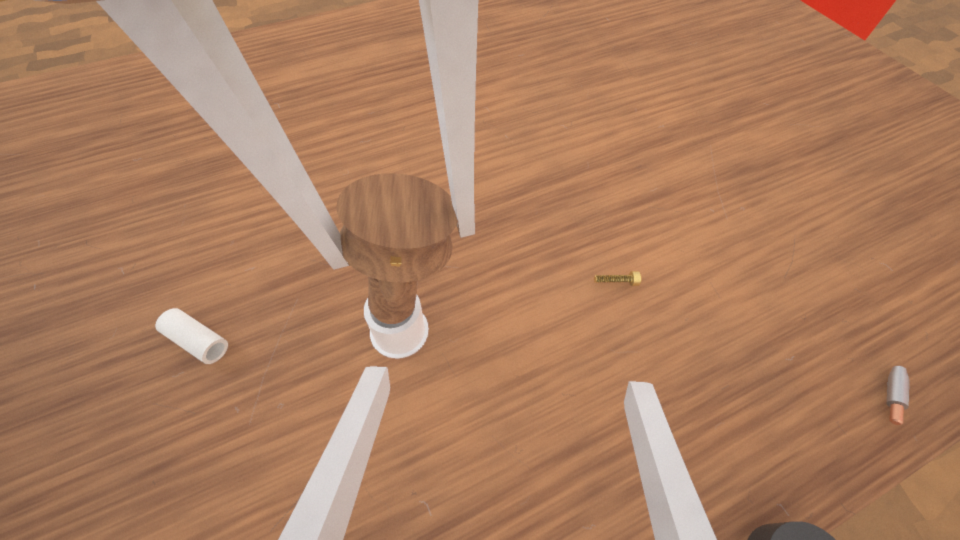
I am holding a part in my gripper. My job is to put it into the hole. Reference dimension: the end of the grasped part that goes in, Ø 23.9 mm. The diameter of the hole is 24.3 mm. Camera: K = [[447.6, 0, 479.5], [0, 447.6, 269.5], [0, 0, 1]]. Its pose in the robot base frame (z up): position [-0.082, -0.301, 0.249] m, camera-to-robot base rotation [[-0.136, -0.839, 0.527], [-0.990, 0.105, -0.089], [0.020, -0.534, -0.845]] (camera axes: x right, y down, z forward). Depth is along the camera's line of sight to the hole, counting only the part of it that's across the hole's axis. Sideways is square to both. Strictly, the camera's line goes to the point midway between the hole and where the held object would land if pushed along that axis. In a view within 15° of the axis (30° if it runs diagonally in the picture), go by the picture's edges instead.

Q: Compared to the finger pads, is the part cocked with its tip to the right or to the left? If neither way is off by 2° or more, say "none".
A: left
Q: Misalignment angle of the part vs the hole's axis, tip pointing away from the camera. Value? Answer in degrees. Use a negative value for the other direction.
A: -9
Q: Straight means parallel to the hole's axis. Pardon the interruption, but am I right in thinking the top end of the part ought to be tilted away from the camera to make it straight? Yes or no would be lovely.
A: No
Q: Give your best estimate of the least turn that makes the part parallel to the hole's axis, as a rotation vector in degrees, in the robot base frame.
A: [-11, -12, 0]
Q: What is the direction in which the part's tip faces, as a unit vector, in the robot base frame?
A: [-0.20, 0.20, -0.96]
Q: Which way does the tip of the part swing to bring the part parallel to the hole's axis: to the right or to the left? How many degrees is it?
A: 14° right
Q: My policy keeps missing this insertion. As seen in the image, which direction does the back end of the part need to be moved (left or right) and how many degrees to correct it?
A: Left, 14 degrees
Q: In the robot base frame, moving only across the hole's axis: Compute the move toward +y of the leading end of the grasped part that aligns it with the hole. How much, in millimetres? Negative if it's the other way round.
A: 1
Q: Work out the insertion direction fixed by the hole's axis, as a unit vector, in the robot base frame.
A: [0.00, 0.00, -1.00]
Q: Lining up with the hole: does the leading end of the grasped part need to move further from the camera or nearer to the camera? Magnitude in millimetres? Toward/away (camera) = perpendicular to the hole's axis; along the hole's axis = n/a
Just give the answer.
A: 5 mm further
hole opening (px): (392,307)
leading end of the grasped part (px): (391,309)
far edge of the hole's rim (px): (386,289)
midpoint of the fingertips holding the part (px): (403,242)
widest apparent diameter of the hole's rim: 45 px
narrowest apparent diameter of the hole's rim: 39 px
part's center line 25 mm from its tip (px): (394,276)
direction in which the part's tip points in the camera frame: [-0.19, 0.70, 0.69]
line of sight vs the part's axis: 40°
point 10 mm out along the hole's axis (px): (389,299)
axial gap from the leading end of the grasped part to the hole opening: 8 mm
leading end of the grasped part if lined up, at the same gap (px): (389,300)
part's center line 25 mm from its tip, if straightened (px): (383,285)
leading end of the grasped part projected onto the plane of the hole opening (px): (393,316)
